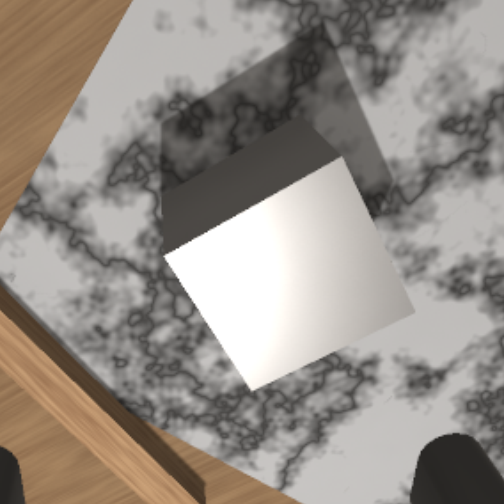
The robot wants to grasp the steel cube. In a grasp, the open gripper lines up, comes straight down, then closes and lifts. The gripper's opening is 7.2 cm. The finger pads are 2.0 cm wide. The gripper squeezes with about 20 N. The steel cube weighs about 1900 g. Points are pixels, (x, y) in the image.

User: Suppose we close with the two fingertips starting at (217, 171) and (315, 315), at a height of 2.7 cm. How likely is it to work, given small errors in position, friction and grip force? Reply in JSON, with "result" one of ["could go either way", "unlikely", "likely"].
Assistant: {"result": "could go either way"}
